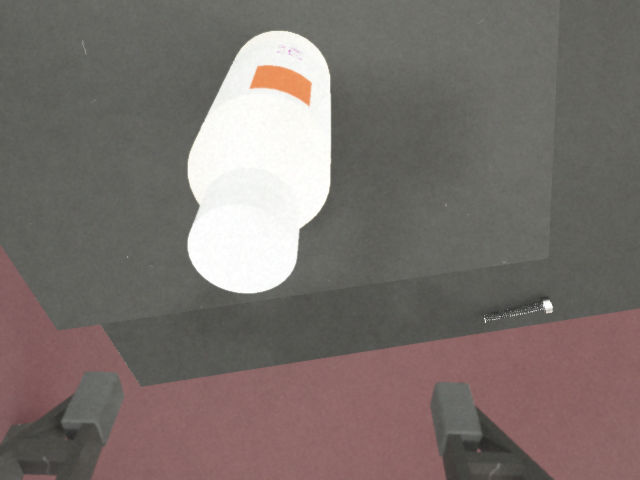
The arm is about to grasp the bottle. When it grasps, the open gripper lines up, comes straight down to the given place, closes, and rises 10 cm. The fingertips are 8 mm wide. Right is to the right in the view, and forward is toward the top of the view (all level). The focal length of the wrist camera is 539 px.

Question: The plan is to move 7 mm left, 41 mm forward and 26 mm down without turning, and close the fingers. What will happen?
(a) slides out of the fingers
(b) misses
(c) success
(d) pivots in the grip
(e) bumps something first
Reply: c

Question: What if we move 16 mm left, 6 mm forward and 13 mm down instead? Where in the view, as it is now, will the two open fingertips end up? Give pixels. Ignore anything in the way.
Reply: (77, 335) and (372, 344)

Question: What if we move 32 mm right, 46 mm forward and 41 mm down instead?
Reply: (244, 165) and (539, 174)

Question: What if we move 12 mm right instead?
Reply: (167, 385) and (477, 394)
